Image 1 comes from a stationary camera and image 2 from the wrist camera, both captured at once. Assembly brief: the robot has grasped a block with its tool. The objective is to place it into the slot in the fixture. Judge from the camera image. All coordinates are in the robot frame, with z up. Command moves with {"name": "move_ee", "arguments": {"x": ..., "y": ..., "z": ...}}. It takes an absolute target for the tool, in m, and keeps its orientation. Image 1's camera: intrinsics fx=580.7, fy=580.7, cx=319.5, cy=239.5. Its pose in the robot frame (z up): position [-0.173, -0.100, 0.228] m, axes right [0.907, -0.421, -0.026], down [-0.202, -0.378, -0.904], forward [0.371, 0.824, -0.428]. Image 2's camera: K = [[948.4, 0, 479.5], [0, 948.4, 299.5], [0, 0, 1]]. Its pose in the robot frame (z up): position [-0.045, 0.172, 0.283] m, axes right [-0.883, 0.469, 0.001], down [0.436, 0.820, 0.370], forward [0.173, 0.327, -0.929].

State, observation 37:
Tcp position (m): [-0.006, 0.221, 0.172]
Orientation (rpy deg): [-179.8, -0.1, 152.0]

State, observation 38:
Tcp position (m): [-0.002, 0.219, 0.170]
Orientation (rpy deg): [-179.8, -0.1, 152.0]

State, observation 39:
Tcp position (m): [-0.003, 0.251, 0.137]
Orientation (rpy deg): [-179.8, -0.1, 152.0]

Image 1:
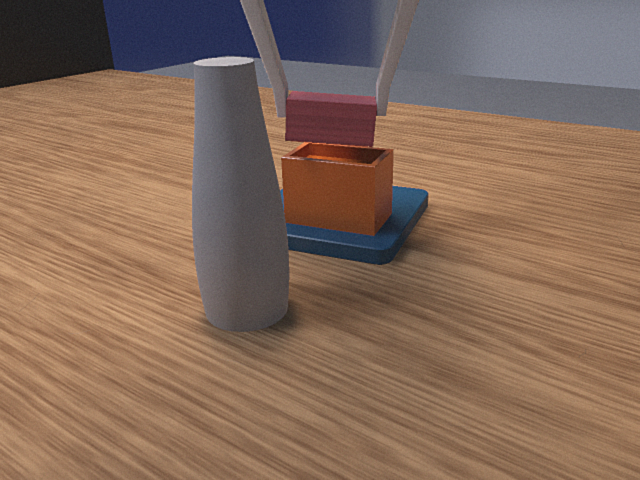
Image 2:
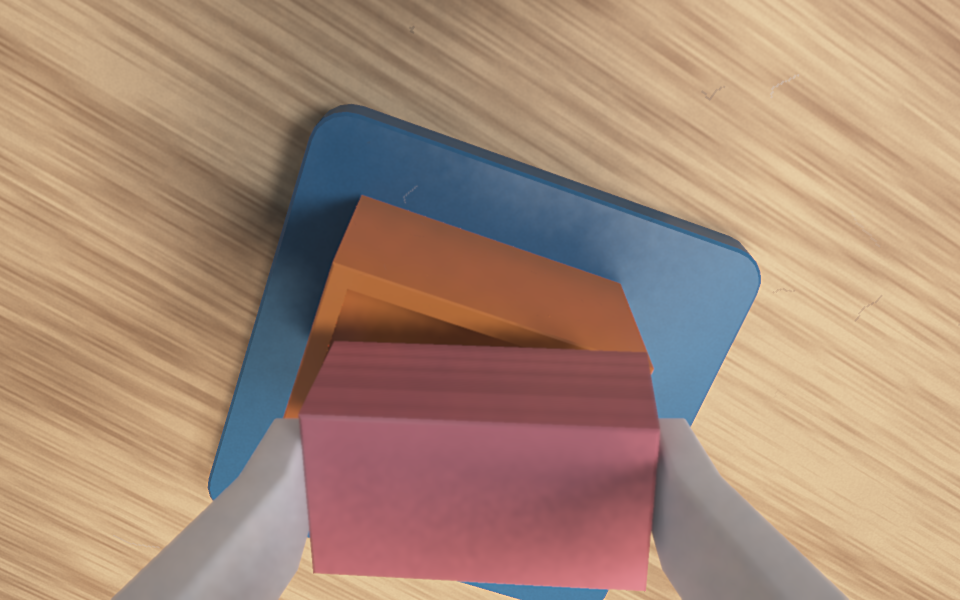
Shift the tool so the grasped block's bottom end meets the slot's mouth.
{"name": "move_ee", "arguments": {"x": 0.003, "y": 0.251, "z": 0.126}}
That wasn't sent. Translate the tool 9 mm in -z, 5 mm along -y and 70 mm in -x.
{"name": "move_ee", "arguments": {"x": -0.073, "y": 0.246, "z": 0.128}}
